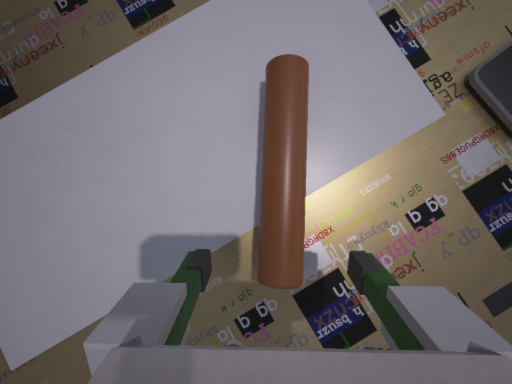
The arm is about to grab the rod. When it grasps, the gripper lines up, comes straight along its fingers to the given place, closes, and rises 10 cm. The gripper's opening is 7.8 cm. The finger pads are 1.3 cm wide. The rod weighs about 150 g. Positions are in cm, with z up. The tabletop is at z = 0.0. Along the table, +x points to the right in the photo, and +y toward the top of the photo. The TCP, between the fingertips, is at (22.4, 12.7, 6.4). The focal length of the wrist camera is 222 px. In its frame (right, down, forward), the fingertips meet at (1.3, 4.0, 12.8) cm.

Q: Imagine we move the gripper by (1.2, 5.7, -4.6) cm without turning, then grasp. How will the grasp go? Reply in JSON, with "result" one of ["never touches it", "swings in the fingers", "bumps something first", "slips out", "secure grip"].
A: {"result": "secure grip"}
